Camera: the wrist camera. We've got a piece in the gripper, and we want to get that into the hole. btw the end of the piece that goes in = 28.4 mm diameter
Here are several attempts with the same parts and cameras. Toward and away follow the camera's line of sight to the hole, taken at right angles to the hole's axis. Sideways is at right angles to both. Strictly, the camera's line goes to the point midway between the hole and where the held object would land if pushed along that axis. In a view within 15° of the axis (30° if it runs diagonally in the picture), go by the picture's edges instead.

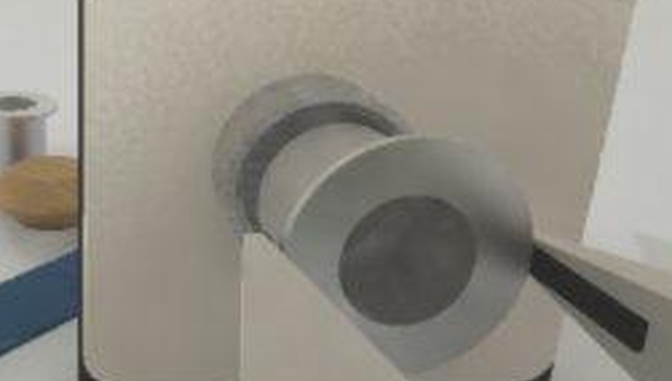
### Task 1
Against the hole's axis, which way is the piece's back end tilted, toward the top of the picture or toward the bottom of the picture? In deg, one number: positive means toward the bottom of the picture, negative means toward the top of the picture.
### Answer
-3
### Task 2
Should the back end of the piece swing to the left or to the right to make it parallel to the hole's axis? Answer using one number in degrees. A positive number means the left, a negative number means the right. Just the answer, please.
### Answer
3
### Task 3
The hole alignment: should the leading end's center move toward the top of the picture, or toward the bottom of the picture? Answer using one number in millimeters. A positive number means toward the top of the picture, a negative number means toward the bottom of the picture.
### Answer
-0.4
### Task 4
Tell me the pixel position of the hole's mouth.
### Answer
(325, 190)
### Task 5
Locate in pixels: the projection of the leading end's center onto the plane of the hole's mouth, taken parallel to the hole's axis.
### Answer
(325, 188)

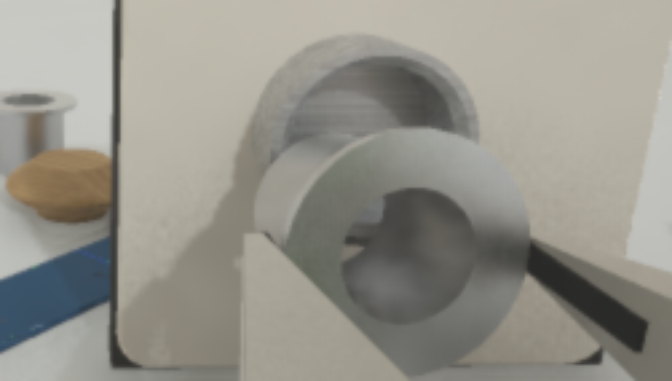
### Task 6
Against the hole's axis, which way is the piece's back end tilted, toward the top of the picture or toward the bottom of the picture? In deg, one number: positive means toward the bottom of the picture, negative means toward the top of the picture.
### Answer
-6
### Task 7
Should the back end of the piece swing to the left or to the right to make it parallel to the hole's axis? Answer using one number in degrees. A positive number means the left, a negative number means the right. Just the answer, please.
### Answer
5
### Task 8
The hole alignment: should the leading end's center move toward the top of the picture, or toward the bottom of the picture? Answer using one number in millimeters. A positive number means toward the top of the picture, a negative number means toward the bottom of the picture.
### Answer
10.7
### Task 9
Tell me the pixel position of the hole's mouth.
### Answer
(374, 149)
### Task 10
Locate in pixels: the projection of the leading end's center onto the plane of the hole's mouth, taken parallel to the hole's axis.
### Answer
(324, 205)

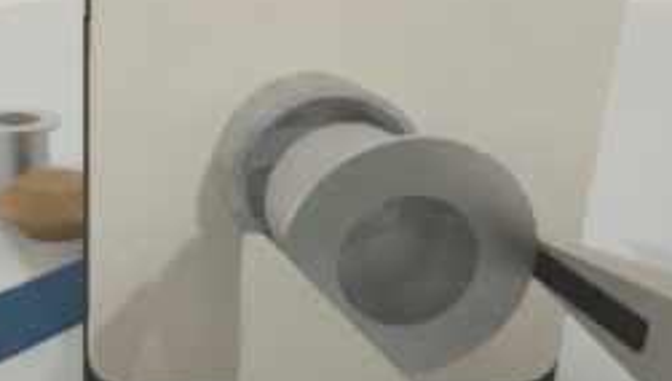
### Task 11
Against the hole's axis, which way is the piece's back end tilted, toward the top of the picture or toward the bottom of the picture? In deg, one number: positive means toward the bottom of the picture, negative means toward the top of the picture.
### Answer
0
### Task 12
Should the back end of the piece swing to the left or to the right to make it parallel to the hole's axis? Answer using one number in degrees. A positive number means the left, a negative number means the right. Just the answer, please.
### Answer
0
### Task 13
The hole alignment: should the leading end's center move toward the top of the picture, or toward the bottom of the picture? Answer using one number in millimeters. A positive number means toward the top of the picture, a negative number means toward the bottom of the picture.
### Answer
0.0
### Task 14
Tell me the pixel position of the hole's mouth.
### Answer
(328, 184)
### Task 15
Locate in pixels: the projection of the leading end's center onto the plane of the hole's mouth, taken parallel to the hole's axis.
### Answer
(328, 184)

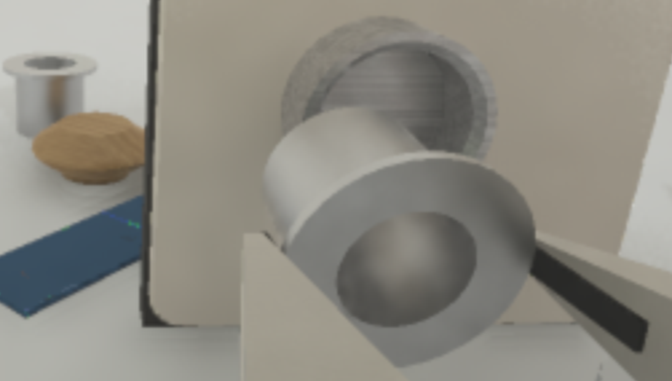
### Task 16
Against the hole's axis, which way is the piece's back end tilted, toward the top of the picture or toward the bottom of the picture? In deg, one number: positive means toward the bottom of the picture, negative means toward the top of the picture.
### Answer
7
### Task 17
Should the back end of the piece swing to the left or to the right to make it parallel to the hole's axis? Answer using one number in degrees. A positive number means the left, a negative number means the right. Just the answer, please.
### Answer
2
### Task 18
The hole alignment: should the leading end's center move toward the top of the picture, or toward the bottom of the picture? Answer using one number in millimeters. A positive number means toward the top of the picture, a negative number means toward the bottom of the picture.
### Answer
5.0
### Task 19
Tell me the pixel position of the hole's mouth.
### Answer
(398, 128)
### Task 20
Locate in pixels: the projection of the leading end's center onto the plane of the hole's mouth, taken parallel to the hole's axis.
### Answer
(317, 153)

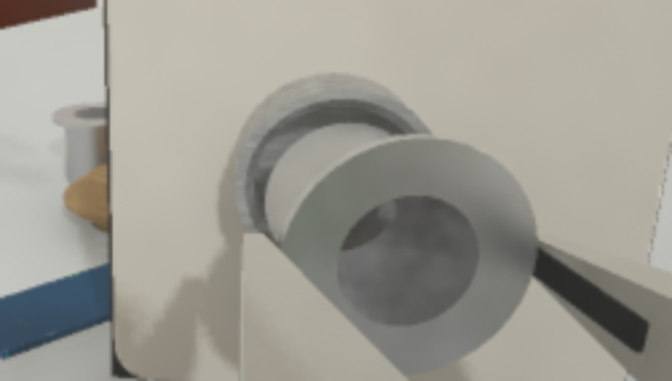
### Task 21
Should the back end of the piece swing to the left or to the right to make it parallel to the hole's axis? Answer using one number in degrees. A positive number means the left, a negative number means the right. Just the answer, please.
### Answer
10
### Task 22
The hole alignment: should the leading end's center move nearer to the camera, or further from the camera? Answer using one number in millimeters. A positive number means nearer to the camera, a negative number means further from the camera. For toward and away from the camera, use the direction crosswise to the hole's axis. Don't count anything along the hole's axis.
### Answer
0.1
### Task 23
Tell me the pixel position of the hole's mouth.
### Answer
(338, 188)
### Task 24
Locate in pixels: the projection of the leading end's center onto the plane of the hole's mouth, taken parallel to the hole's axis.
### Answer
(338, 188)

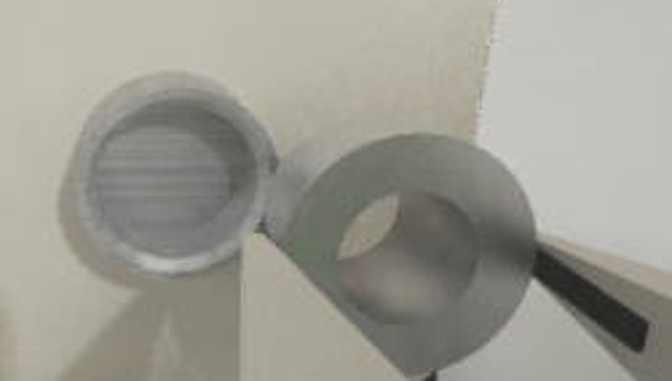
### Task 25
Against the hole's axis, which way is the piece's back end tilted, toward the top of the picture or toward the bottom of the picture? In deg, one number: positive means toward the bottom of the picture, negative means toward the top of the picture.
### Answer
-5
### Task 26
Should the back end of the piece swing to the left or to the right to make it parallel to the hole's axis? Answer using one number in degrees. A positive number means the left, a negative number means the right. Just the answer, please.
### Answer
0
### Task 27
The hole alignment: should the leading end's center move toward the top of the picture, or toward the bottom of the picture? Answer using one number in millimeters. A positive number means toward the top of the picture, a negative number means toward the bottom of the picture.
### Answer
2.0
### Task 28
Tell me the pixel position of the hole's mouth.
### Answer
(178, 187)
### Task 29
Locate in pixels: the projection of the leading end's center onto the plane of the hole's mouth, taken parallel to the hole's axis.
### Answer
(334, 197)

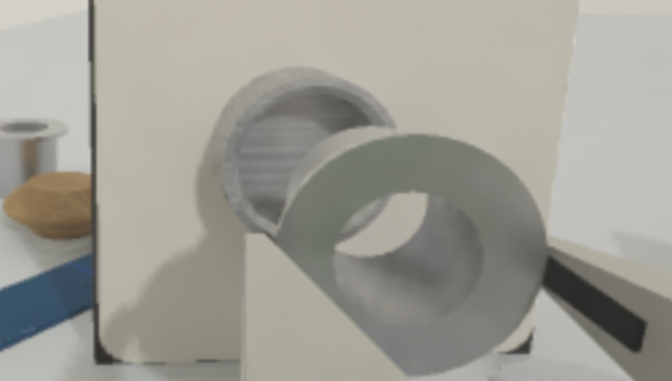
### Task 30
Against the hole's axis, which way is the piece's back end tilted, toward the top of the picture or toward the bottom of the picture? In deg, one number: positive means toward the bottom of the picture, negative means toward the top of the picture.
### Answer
-1
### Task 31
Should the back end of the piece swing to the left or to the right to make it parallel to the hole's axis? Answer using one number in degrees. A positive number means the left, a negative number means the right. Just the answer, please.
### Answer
-9
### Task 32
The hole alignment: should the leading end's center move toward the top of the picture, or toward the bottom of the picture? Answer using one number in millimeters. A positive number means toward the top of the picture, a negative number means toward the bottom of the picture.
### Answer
0.0
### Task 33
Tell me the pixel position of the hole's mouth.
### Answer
(312, 165)
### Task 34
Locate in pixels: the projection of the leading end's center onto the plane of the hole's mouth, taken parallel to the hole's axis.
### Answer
(323, 165)
